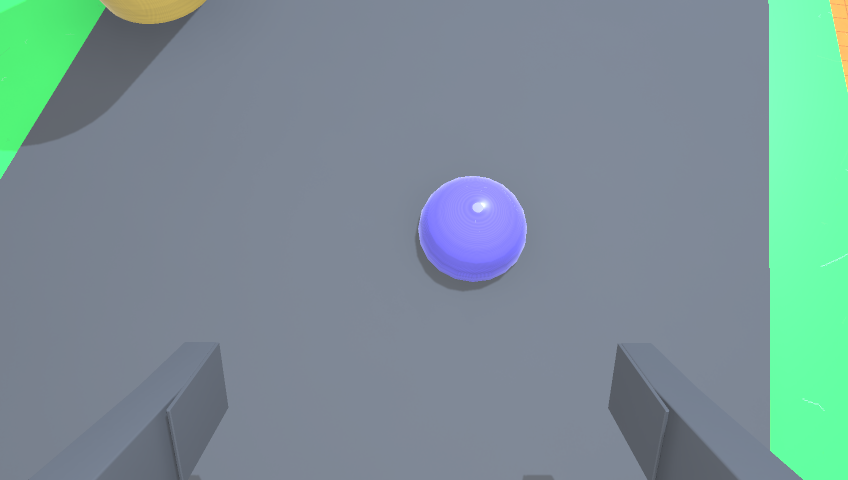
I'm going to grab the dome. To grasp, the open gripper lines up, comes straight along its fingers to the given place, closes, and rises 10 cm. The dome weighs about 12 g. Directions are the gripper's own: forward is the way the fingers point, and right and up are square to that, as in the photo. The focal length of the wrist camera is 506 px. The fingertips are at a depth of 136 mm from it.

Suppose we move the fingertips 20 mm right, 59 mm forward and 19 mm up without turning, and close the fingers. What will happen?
It slips out of the fingers as they lift.

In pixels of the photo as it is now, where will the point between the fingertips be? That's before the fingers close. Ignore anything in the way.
(475, 237)

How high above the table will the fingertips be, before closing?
14 mm

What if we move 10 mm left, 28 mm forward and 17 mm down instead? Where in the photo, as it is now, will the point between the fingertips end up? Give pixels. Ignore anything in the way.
(387, 371)

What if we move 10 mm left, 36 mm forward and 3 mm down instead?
(388, 321)
